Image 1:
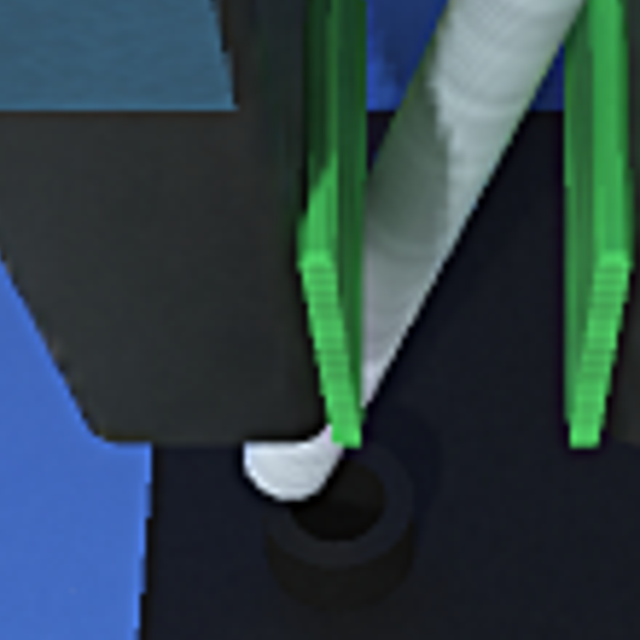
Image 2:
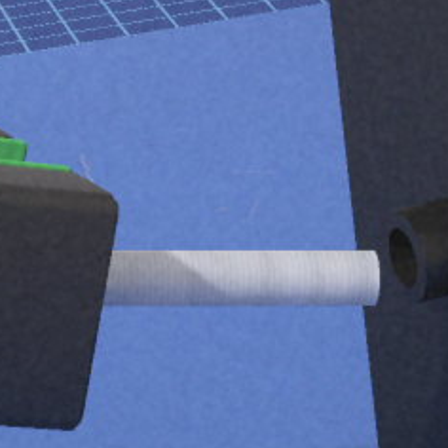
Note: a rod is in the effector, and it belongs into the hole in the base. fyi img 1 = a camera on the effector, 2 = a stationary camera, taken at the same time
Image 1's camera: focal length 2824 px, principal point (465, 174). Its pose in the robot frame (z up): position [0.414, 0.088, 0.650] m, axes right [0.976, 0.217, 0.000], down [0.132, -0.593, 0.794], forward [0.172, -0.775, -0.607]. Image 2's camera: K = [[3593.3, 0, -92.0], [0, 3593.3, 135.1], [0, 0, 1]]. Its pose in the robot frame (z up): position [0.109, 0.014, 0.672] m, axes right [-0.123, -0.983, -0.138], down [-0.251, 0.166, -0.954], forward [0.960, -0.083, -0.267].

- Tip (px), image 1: (288, 456)
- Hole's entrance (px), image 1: (337, 500)
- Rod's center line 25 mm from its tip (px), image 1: (373, 285)
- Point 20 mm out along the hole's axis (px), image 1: (324, 317)
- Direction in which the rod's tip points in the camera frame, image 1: [-0.23, 0.45, 0.86]
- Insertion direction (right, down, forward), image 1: [0.00, 0.61, 0.79]
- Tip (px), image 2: (373, 278)
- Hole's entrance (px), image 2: (402, 257)
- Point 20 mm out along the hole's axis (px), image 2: (218, 304)
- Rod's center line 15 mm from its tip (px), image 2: (221, 278)
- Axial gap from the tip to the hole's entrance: 0.47 cm
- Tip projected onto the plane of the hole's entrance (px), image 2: (416, 267)
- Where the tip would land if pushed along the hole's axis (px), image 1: (292, 496)
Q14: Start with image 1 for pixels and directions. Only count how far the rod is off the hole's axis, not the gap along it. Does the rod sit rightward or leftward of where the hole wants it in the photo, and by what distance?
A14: Leftward, 2.8 mm
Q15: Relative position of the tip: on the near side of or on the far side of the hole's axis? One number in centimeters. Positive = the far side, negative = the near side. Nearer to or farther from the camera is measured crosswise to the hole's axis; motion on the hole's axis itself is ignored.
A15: +0.05
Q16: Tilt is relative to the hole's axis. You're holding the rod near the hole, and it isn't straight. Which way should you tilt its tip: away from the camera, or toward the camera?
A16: toward
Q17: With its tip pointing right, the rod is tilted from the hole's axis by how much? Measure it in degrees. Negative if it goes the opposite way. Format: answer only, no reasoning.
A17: -13
